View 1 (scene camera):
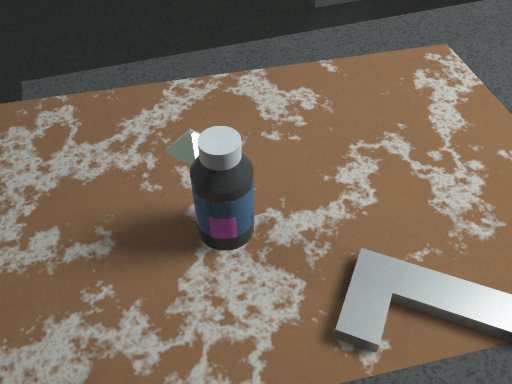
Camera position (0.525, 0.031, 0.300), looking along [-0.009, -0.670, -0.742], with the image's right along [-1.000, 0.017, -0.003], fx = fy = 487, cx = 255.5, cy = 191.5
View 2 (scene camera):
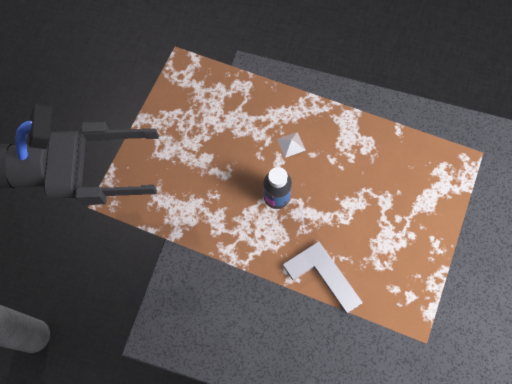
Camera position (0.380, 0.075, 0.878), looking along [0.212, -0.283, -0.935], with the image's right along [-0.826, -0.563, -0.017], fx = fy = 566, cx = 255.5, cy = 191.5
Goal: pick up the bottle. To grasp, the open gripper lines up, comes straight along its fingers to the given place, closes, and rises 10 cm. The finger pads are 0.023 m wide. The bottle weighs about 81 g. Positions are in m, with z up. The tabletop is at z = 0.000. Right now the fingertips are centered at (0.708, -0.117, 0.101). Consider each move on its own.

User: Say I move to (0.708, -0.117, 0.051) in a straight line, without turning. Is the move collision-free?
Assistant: Yes

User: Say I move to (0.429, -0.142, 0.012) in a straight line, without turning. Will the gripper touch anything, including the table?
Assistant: Yes

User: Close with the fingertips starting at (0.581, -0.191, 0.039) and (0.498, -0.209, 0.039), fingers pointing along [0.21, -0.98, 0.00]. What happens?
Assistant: It's held firmly, and lifts cleanly.

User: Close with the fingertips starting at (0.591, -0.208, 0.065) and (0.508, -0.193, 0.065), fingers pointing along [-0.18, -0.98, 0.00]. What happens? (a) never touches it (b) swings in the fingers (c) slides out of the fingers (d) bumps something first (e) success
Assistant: e
